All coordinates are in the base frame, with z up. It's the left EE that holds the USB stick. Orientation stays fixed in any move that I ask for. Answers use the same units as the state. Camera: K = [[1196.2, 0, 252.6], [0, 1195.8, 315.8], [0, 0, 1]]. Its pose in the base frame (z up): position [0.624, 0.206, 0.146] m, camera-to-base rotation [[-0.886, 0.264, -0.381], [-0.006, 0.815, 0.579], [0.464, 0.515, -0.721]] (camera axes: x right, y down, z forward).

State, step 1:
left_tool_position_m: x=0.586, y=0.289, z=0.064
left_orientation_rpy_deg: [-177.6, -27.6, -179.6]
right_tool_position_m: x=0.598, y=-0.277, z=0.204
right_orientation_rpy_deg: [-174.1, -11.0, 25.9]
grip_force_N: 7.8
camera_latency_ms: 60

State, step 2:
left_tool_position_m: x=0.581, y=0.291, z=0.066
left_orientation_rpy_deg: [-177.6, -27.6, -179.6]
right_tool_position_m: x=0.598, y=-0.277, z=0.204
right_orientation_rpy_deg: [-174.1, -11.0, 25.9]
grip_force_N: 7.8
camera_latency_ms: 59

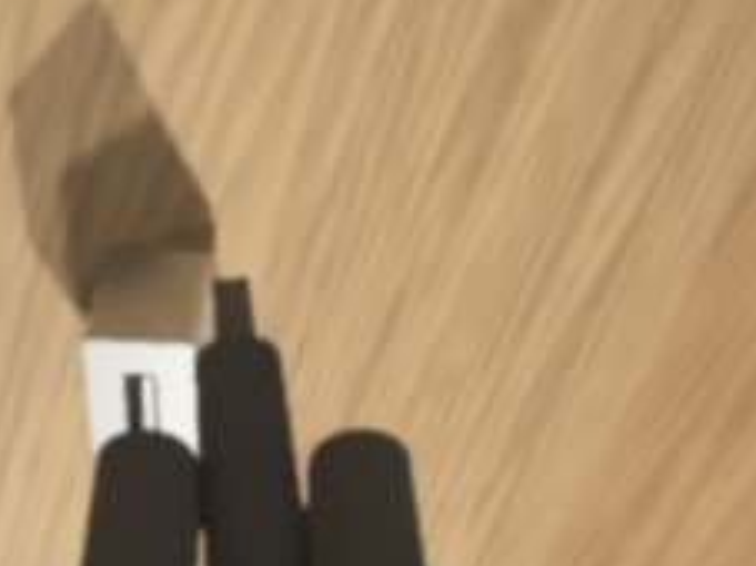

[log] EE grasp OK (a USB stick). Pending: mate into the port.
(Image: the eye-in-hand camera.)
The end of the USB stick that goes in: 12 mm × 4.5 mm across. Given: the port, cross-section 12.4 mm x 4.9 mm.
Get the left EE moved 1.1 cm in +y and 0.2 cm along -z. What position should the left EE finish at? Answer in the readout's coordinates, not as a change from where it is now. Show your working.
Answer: Now at x=0.581, y=0.291, z=0.066
Move by x=0.000, y=0.011, z=-0.002
x: 0.581 + 0.000 = 0.581
y: 0.291 + 0.011 = 0.302
z: 0.066 - 0.002 = 0.064
So: x=0.581, y=0.302, z=0.064

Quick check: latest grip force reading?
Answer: 7.8 N

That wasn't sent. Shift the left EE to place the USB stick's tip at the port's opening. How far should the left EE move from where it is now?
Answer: x=0.006, y=0.024, z=-0.016
